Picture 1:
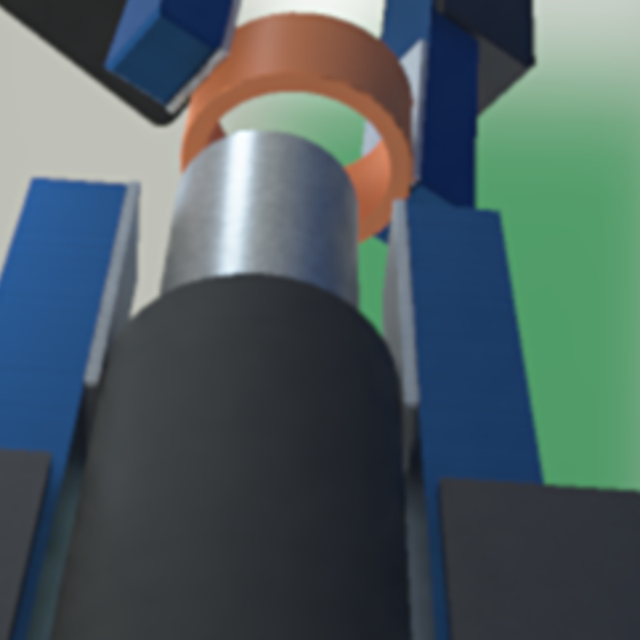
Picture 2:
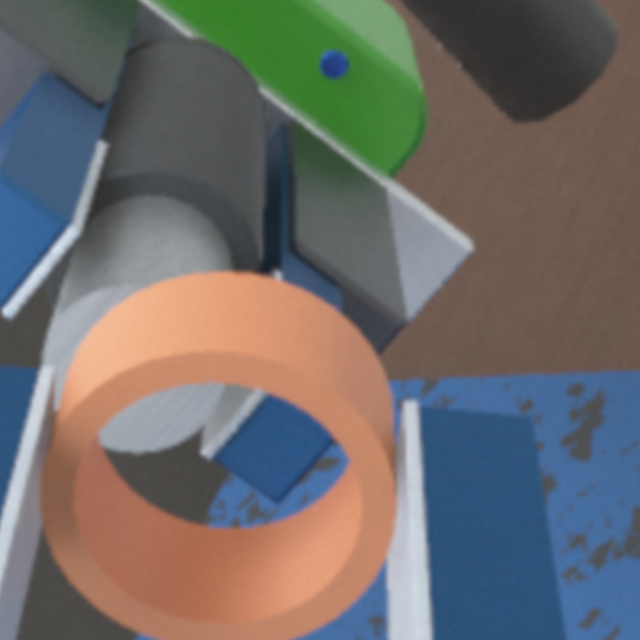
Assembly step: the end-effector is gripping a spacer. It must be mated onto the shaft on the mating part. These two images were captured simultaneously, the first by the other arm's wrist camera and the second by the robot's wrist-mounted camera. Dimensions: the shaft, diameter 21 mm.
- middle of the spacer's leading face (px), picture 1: [296, 168]
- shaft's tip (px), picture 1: [266, 208]
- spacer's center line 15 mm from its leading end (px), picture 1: [303, 105]
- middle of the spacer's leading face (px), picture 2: [227, 418]
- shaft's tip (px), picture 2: [133, 370]
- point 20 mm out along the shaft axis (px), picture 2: [119, 449]
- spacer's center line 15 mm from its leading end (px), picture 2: [217, 505]
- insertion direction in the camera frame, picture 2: [0.00, -0.35, 0.94]
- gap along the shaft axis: 31 mm
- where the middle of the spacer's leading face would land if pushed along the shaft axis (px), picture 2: [235, 297]
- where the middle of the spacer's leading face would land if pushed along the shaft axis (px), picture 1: [289, 309]
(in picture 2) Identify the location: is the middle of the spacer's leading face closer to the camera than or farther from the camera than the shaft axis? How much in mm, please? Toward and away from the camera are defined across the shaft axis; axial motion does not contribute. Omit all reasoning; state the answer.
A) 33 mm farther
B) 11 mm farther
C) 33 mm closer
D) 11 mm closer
D
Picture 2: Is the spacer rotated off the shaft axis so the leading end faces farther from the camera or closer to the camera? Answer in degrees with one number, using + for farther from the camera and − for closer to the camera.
-6
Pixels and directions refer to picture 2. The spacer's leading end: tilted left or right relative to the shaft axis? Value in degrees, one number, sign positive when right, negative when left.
1
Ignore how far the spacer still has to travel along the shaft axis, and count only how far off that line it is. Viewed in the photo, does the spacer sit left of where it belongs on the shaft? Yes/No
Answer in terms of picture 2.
No
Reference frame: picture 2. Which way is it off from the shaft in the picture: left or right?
Right
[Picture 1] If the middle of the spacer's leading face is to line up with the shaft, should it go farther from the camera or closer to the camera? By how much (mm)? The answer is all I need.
closer, 14 mm
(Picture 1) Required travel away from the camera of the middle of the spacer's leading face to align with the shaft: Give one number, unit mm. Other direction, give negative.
-14
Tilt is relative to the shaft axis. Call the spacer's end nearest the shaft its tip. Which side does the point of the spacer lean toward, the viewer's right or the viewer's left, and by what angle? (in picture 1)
The viewer's left, 2°
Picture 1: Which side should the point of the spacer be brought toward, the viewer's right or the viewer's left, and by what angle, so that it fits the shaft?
The viewer's right, 2°
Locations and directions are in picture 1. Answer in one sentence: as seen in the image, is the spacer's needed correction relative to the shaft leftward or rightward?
Its needed correction is leftward.
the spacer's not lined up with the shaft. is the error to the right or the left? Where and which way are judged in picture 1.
to the right
